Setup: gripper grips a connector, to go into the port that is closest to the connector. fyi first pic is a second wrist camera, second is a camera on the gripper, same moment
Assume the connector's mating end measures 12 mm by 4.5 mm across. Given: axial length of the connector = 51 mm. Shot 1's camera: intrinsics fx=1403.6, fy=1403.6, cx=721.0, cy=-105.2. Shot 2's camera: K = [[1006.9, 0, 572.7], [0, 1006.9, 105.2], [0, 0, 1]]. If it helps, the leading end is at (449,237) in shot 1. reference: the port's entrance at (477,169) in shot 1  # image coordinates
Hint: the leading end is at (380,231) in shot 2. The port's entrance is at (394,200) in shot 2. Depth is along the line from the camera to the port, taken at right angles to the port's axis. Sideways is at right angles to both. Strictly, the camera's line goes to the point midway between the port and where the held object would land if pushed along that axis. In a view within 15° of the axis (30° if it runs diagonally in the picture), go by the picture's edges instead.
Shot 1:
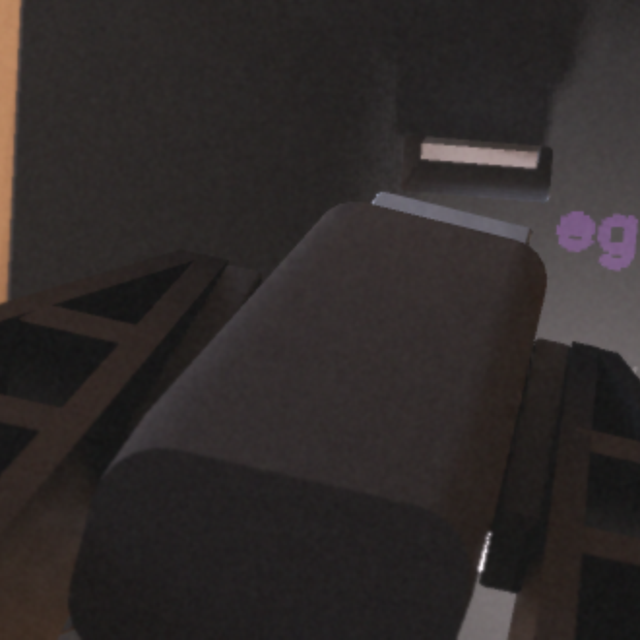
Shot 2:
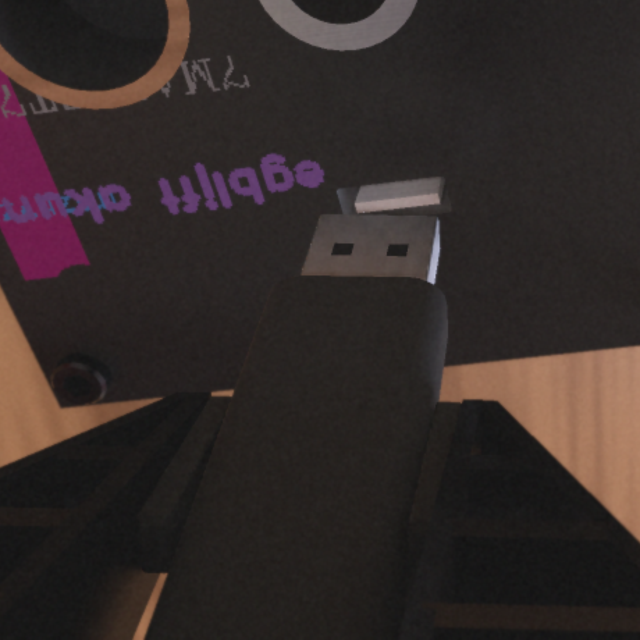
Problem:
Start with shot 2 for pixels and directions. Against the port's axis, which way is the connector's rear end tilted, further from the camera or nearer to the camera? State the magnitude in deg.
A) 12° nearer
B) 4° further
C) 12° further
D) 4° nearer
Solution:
B
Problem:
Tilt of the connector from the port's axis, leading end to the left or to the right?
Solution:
left
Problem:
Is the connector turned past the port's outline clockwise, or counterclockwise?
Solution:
clockwise
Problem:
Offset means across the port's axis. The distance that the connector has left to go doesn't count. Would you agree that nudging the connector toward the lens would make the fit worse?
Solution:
Yes
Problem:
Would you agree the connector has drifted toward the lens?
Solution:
Yes
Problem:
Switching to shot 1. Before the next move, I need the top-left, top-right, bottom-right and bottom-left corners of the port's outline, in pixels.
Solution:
(404,134), (553,146), (548,202), (400,191)
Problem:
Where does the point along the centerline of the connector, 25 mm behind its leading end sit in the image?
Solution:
(389,354)
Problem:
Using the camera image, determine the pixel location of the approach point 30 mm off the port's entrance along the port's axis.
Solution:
(414,314)
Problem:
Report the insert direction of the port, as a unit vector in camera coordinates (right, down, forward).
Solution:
[-0.04, -0.11, 0.99]
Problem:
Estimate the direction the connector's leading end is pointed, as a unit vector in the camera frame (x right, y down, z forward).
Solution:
[-0.05, -0.03, 1.00]
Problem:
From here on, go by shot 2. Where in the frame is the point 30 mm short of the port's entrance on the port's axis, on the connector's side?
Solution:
(339,389)
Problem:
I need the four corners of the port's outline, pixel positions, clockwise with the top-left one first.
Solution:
(335,189), (444,175), (452,212), (346,224)
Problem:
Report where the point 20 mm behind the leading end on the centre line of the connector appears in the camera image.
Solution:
(345,377)
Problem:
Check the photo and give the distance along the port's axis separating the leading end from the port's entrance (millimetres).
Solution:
9.7
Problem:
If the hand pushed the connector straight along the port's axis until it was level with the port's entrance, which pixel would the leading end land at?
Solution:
(395,181)
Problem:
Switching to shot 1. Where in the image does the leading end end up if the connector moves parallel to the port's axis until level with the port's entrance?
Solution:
(466,196)
